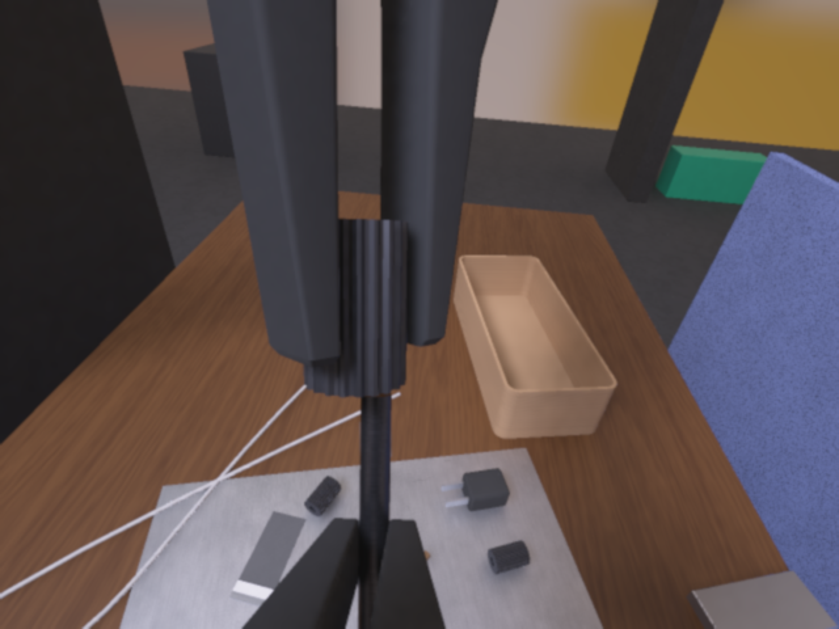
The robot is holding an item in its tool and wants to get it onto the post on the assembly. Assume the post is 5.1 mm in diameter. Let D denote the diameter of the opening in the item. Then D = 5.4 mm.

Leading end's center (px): [355, 381]
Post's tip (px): [376, 394]
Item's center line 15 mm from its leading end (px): [355, 280]
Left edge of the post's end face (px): [360, 394]
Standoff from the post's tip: 3.2 mm
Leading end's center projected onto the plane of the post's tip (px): [355, 402]
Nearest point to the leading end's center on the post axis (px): [376, 375]
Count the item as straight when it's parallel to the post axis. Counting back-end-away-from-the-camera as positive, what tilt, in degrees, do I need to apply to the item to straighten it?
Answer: 8 degrees
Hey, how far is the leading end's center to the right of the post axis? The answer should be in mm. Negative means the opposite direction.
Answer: -3.2
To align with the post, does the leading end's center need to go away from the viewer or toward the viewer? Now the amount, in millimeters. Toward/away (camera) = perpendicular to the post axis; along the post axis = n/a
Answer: 6.5 mm away
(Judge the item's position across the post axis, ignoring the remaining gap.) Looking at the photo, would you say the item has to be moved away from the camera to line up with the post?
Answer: Yes
